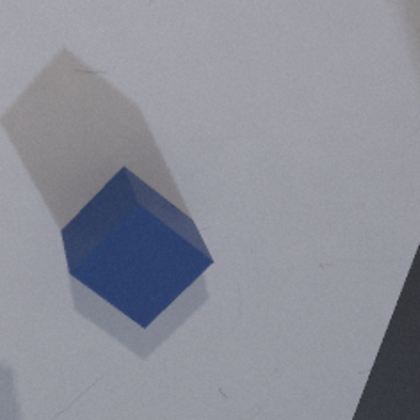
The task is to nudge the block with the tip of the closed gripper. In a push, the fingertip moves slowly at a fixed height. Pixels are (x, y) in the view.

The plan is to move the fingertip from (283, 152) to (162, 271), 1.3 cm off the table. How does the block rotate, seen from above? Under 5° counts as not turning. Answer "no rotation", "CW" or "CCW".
CW
